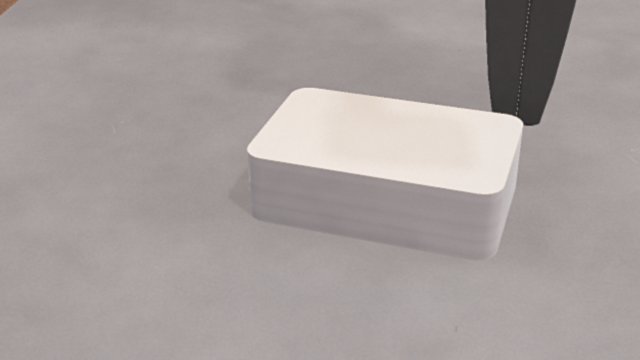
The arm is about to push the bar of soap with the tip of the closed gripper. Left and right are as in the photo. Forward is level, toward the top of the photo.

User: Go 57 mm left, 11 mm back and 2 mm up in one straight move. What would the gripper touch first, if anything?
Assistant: The bar of soap
